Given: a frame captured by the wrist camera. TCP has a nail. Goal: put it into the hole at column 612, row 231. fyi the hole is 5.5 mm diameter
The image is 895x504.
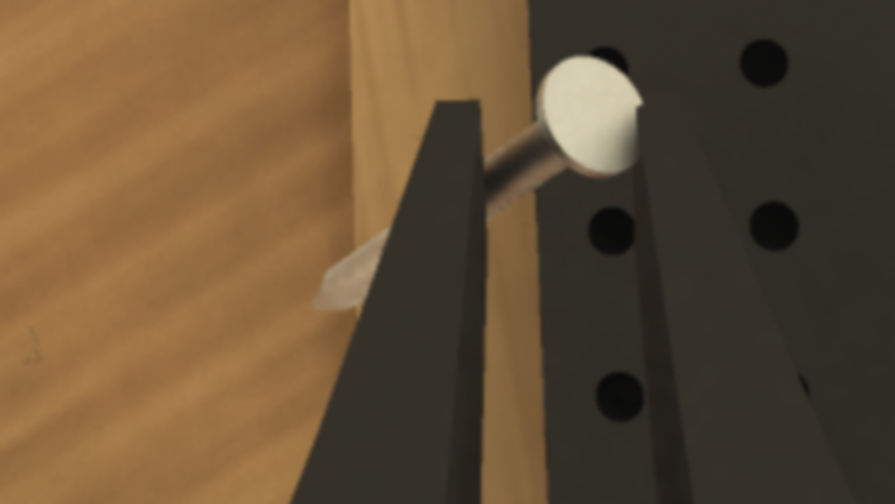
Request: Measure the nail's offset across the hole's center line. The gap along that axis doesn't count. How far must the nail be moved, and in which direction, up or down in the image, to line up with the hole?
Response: 5.1 mm up
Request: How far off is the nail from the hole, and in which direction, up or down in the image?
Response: 5.1 mm down
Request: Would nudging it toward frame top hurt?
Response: No
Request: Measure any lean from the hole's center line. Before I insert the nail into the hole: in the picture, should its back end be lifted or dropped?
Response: Dropped
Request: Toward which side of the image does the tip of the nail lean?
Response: Left
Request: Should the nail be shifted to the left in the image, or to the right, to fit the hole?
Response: It should be shifted to the right.
